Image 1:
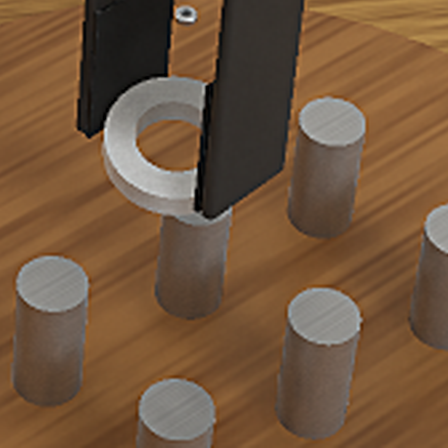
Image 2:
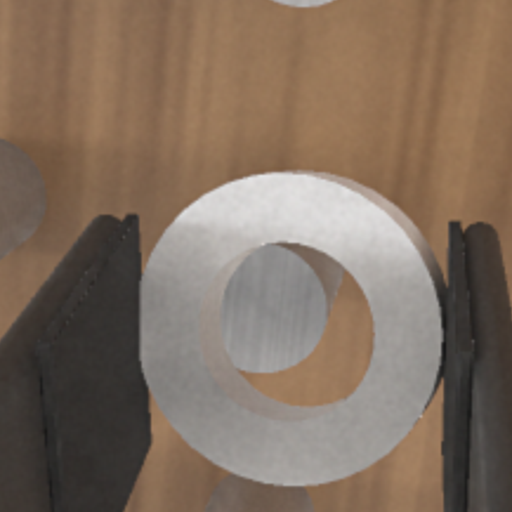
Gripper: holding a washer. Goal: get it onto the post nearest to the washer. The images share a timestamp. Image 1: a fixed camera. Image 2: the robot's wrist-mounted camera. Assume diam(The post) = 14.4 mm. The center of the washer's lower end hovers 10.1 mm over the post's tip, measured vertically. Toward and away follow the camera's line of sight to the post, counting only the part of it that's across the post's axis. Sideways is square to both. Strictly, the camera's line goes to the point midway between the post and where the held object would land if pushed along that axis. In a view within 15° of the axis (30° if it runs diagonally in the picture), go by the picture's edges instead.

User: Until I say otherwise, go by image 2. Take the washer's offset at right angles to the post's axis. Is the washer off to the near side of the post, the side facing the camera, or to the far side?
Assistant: near
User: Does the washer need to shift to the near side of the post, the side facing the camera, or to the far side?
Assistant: far
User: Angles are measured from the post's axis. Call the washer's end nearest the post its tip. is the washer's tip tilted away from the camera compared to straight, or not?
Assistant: yes
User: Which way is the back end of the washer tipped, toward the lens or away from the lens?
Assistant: Toward the lens
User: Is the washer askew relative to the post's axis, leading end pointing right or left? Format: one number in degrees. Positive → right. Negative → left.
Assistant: 11
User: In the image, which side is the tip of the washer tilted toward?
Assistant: Right
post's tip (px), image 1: [198, 199]
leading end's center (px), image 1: [173, 153]
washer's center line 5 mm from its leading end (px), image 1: [175, 140]
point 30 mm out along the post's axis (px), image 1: [209, 94]
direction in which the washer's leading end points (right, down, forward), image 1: [-0.03, 0.69, 0.72]
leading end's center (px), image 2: [303, 322]
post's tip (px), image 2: [258, 308]
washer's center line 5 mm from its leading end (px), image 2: [289, 330]
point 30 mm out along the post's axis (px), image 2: [202, 415]
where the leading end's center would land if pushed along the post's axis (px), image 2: [315, 292]
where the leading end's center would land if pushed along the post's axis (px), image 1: [170, 188]
